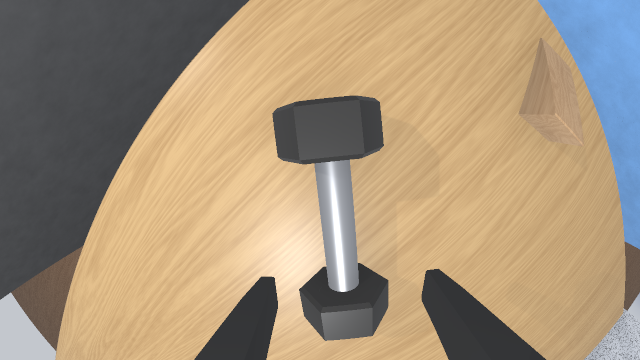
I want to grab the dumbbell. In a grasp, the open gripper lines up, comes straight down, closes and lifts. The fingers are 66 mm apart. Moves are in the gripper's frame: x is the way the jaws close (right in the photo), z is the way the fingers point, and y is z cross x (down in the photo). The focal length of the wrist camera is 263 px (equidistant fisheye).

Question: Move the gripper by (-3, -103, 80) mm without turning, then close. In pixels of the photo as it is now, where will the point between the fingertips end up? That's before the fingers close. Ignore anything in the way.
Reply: (334, 74)

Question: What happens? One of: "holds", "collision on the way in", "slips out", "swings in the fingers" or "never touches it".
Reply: never touches it

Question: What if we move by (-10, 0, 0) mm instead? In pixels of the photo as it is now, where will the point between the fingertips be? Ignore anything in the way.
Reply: (329, 291)

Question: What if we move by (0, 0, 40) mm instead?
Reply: (345, 249)
